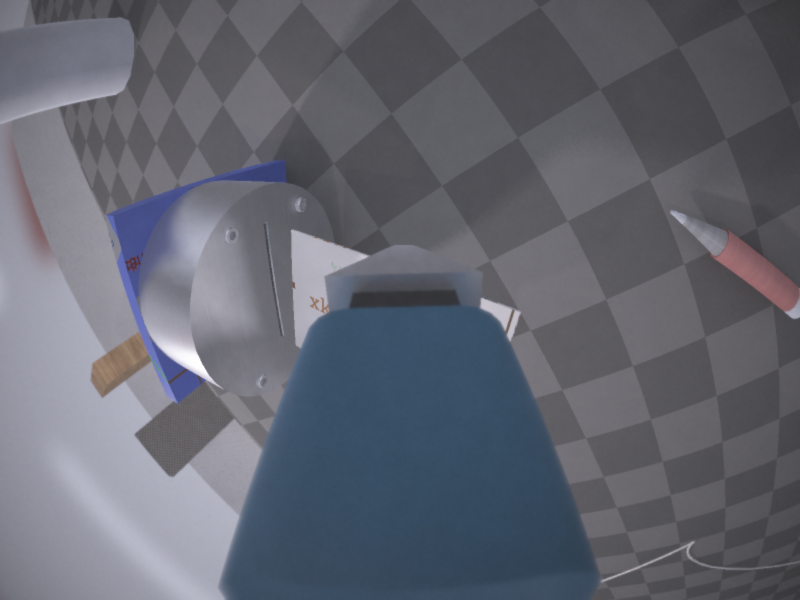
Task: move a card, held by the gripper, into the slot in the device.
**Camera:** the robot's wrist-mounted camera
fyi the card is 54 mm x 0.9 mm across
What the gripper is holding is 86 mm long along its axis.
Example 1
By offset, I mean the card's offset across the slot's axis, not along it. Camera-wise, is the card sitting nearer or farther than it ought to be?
nearer
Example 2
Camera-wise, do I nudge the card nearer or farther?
farther
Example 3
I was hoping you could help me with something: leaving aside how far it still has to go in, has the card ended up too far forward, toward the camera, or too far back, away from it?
forward
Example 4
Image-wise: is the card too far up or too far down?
Too far down
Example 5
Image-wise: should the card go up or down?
Up
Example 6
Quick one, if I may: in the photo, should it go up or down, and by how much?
Up, 1 mm
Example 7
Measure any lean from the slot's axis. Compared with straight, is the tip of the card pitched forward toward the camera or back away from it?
The tip is pitched back away from the camera.
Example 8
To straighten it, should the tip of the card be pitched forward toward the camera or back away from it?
The tip should be pitched forward toward the camera.
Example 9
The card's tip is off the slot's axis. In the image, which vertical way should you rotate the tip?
Down
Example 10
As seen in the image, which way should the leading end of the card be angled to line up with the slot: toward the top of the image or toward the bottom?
bottom
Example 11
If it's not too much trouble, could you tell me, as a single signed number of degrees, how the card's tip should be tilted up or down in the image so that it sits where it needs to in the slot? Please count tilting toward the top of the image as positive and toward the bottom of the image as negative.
-8.0°
